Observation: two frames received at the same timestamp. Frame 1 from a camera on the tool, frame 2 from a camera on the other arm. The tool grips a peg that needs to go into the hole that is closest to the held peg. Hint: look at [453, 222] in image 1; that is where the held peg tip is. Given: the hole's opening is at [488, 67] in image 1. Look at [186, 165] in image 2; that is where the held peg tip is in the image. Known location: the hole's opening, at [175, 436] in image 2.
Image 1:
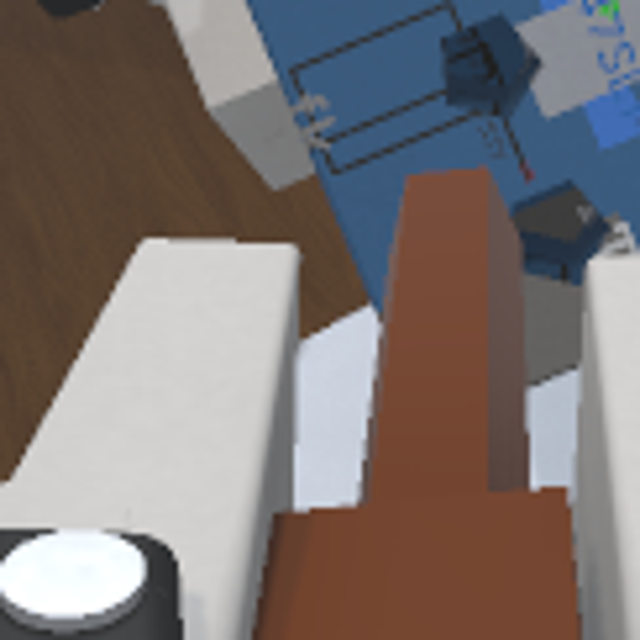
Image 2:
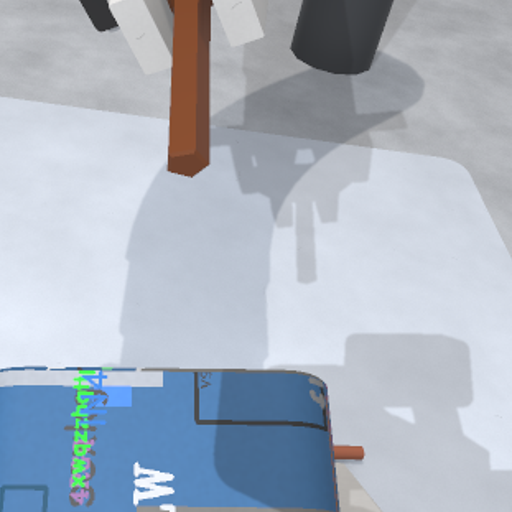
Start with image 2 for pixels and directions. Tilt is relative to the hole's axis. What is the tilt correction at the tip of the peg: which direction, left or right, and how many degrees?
Right, 2°

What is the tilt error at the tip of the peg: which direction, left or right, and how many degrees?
Left, 2°

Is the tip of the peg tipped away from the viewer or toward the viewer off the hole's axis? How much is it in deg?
toward, 5°

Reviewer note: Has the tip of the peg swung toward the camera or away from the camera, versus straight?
The tip has swung 5° toward the camera.

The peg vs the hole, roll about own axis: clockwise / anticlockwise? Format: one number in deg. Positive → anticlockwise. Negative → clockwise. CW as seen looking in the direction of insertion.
-17

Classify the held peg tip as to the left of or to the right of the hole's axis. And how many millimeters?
right, 2.3 mm

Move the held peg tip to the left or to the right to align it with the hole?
left
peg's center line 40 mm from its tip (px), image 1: [438, 529]
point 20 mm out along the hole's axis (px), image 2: [174, 314]
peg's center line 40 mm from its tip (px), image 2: [190, 17]
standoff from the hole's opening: 49.2 mm
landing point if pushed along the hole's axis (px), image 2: [190, 436]
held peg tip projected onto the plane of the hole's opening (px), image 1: [463, 77]
